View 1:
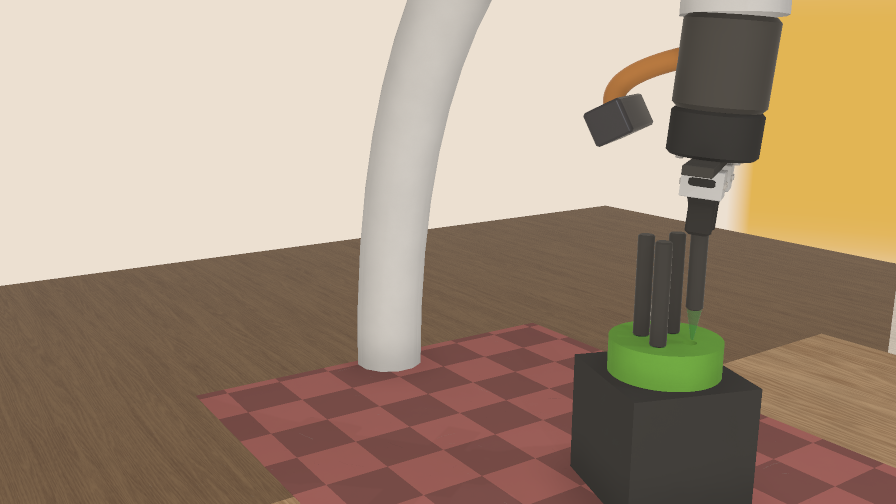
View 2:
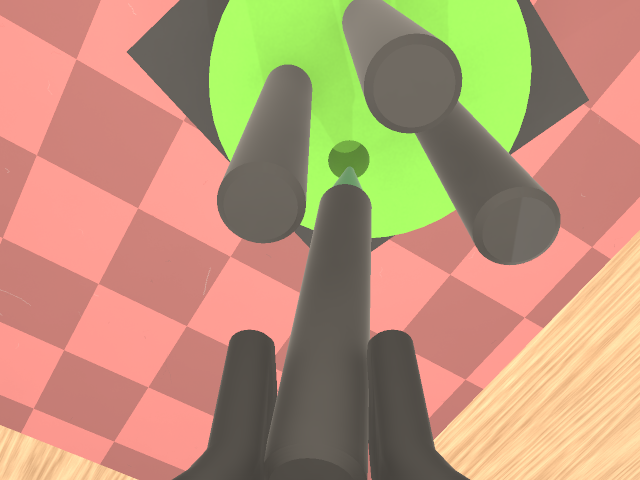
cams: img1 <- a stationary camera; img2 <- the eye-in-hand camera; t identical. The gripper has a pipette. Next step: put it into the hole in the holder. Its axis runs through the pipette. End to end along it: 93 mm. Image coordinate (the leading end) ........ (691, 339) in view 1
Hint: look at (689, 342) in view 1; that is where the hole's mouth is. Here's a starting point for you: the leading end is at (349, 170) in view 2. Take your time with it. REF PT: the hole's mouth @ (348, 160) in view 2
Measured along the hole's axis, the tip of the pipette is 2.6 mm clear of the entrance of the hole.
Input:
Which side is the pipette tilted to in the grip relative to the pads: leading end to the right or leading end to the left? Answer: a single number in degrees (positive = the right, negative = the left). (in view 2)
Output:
5.0
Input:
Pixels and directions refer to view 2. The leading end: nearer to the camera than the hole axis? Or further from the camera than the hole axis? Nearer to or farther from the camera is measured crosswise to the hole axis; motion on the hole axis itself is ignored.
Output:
further
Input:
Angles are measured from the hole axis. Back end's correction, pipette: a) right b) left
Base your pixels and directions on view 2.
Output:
a
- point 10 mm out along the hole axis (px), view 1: (690, 328)
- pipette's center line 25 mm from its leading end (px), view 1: (694, 304)
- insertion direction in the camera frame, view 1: [0.00, 0.97, 0.22]
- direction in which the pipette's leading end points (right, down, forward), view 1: [0.02, 0.95, 0.31]
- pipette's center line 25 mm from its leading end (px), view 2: (344, 212)
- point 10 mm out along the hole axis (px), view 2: (350, 174)
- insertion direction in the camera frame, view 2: [0.00, -0.45, 0.89]
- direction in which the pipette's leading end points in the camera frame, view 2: [0.09, -0.46, 0.88]
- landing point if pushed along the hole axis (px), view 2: (349, 166)
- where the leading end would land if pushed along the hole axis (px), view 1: (691, 342)
